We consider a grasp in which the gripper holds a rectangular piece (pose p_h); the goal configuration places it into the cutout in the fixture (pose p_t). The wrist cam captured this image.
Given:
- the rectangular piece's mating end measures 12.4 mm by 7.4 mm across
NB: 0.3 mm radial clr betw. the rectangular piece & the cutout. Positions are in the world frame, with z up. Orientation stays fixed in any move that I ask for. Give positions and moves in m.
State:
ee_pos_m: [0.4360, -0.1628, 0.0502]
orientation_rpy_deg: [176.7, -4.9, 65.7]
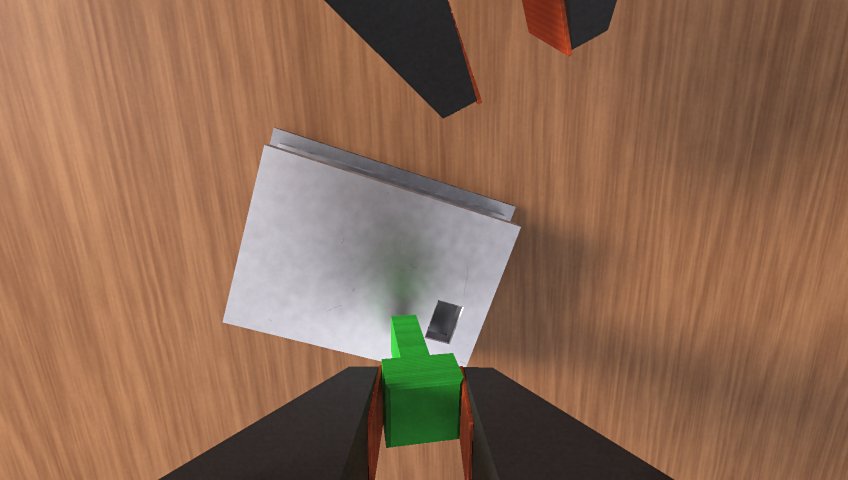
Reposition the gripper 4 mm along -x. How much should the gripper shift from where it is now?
[-0.0040, 0.0000, 0.0000]
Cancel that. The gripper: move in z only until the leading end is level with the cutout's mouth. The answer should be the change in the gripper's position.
[0.0000, 0.0000, -0.0066]
